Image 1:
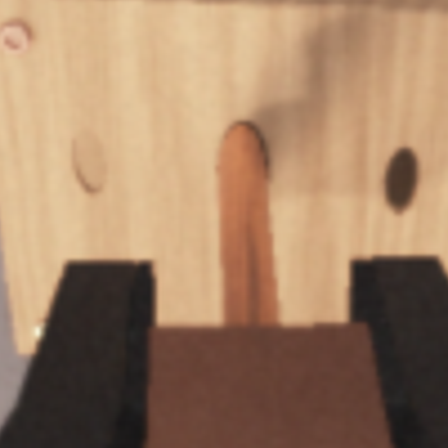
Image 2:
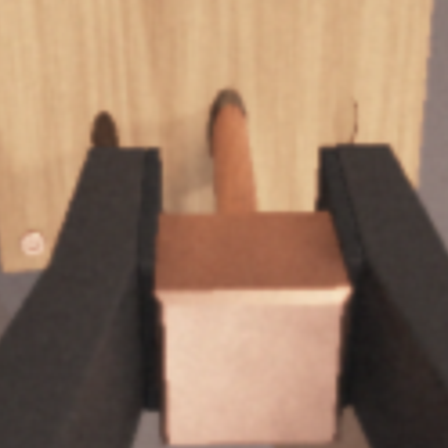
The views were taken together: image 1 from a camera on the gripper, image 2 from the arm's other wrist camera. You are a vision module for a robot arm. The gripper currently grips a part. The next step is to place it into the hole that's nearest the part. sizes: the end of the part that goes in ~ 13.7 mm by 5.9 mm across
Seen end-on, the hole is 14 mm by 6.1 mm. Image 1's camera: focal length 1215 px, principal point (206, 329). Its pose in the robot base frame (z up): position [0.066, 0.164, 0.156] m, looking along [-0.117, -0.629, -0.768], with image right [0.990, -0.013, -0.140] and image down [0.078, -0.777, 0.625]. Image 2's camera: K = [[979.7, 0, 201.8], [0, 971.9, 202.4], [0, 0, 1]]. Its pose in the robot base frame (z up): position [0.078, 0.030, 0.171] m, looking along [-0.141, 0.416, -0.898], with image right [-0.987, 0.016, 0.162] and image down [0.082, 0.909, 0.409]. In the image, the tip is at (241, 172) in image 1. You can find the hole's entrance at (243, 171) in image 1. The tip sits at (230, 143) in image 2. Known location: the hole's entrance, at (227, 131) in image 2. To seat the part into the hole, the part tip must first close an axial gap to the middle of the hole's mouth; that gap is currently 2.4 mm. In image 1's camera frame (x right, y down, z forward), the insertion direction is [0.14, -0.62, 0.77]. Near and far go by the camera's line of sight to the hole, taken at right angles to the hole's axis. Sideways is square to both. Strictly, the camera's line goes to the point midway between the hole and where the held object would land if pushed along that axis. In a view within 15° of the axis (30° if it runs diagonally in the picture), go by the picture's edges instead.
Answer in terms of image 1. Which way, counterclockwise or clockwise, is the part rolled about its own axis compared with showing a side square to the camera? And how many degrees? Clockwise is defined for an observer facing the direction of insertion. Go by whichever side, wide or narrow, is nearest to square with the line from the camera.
Clockwise, 4°
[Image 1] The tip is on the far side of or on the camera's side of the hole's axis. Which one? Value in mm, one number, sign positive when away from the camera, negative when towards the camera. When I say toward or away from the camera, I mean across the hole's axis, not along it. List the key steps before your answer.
Image 1: tip at (241, 172), hole at (243, 171)
Image 2: tip at (230, 143), hole at (227, 131)
Let g be the gap along the axis, d the offset away from image 1's camera, and s the offset to the right in image 1
s ≈ -0.2 mm
In image 1 it looks 0.2 mm out along the axis: 0.53 g + 0.85 d = 0.2
In image 2 it looks 1.9 mm out along the axis: 0.39 g - 0.74 d - 0.55 s = 1.9
Solving: g = 2.3 mm, d = -1.2 mm
Answer: -1.2
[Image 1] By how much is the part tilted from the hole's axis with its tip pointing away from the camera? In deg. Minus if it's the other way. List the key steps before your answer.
Tip at (241, 172)
30 mm back along its center line: (251, 321)
If it were straight, that would be at (206, 326)
The difference has a component of 12.5 px towards the camera
At about 7.56 px/mm, that's 12.5 / 7.56 = 1.7 mm
Its tail end leans asin(1.7 / 30) = 3° that way, so its tip points away from the camera
Answer: 3
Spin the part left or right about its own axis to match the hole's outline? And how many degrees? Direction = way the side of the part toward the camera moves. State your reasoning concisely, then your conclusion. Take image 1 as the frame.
Across its tip, its midline runs from (224, 173) to (258, 172)
Matched to the hole, that would run from (224, 173) to (258, 172)
So it's rolled about 0°
Answer: 0°
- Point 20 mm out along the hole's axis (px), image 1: (222, 265)
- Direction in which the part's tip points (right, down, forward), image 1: [-0.01, -0.61, 0.79]
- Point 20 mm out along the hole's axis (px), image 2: (253, 179)
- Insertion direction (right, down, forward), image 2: [-0.16, -0.41, 0.90]
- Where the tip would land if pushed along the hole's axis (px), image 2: (227, 138)
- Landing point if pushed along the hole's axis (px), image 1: (243, 162)
